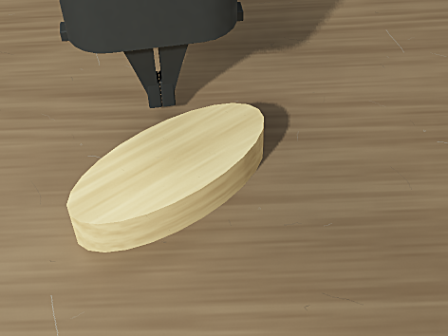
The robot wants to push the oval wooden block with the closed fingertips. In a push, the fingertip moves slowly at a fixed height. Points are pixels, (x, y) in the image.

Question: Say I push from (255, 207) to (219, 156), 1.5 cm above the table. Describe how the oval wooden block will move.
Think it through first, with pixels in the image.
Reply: In the image, it goes mostly up.
The center of mass is at (172, 173). Projected to the push's height, it's at (171, 167).
The push's line passes right of the center of mass.
Pushing up, right of the center of mass, turns it counterclockwise.
Answer: It slides, and turns counterclockwise by about 20° (seen from above).
